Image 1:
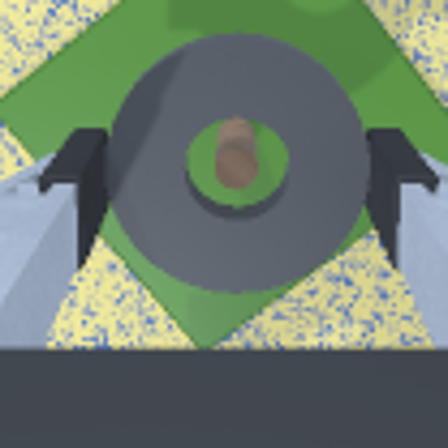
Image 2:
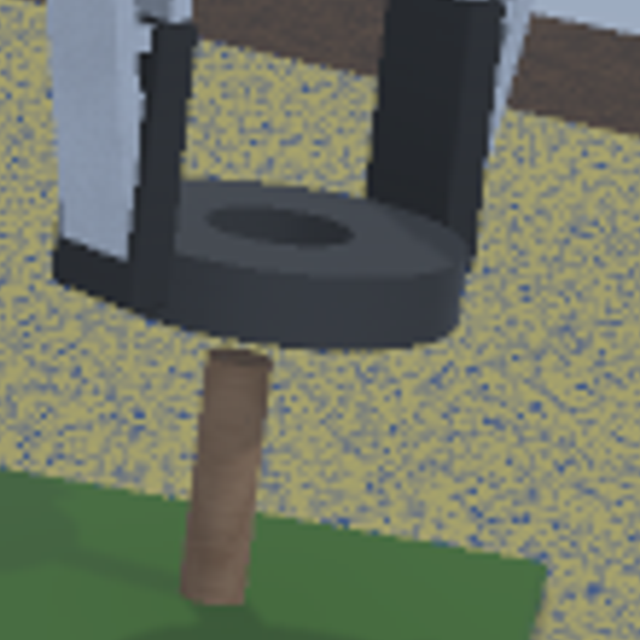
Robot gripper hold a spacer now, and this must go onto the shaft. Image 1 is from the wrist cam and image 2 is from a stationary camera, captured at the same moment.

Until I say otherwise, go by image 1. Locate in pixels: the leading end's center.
[237, 157]
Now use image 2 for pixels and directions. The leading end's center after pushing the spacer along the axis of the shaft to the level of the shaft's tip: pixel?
[262, 366]
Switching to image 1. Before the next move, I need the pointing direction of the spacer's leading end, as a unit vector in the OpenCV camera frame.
[0.00, -0.24, 0.97]
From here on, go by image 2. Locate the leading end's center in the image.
[271, 298]
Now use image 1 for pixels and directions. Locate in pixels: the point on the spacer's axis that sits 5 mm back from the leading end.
[237, 165]
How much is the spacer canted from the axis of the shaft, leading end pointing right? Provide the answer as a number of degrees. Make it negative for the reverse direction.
0
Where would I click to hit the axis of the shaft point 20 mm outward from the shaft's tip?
[236, 203]
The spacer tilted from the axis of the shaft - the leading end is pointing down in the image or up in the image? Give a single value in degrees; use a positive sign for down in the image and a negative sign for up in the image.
0
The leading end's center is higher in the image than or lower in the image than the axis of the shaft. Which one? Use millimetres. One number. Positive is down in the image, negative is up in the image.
-3.4
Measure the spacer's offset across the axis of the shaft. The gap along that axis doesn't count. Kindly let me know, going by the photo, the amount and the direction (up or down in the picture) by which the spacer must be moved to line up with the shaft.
Down, 3.4 mm
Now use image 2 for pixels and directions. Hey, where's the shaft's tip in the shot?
[239, 357]
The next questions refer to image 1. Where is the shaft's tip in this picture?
[236, 169]
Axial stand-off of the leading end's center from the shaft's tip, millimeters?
7.1 mm
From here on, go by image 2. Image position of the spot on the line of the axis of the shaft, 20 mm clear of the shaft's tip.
[262, 165]
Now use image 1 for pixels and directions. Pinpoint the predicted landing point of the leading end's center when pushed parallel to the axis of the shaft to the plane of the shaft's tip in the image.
[237, 147]
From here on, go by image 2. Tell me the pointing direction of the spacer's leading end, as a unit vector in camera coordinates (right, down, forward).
[-0.08, 0.98, 0.17]
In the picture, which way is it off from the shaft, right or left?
right
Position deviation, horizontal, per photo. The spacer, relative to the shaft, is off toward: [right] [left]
Right
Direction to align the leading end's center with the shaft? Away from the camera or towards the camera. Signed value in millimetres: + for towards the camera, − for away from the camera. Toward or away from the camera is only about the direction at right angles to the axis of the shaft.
-2.5
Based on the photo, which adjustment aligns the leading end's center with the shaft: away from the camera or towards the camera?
Away
